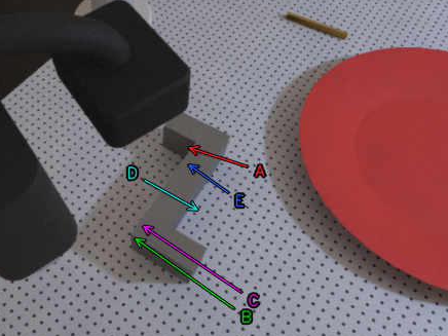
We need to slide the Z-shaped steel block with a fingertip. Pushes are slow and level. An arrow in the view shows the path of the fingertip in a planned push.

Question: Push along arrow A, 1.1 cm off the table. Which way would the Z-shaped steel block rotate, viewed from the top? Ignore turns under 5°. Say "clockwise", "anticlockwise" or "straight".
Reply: anticlockwise
